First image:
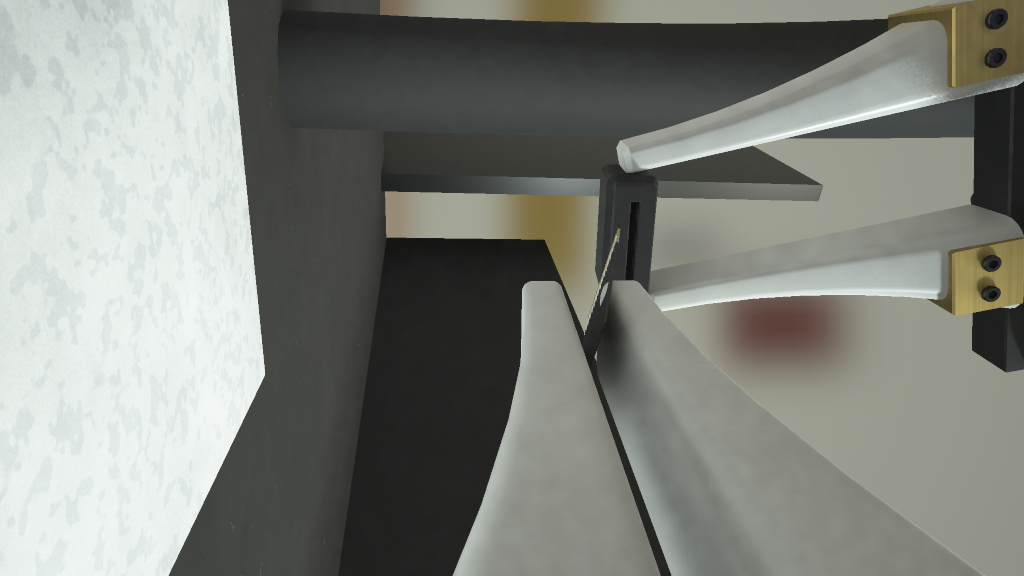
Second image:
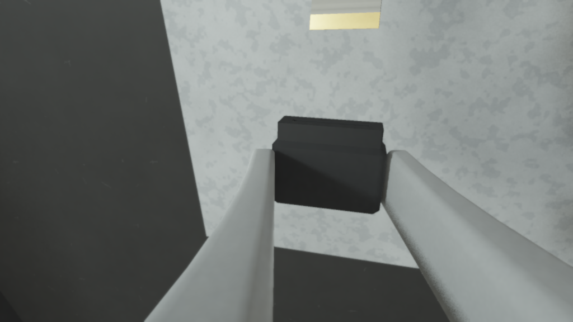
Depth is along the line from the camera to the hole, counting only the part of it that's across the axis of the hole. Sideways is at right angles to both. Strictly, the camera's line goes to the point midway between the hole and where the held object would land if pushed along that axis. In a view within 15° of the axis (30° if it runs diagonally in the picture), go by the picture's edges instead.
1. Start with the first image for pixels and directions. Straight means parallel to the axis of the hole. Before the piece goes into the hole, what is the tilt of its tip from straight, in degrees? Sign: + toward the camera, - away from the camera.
-4°
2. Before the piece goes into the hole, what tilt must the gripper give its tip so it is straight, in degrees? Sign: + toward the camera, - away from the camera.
+4°
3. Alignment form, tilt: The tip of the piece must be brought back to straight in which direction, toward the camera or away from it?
The tip must be brought back 4° toward the camera.
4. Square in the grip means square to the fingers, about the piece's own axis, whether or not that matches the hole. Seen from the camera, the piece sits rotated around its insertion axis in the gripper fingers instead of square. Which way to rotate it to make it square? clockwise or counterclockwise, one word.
counterclockwise
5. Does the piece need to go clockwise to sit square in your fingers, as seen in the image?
No
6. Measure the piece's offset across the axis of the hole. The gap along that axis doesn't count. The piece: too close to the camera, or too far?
Too close
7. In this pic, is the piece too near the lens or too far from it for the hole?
Too near
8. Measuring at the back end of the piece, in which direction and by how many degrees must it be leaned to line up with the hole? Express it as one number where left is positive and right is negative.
-8°
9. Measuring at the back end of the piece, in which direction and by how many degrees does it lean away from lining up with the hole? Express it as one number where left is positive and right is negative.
+8°
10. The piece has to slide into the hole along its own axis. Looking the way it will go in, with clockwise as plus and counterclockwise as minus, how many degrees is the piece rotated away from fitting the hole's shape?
+14°
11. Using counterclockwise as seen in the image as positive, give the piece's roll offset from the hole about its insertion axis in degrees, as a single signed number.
-14
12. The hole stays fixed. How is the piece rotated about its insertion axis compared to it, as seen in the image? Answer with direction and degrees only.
clockwise 14 degrees
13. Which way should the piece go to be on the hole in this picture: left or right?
right
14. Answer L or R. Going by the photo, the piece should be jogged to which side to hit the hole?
R
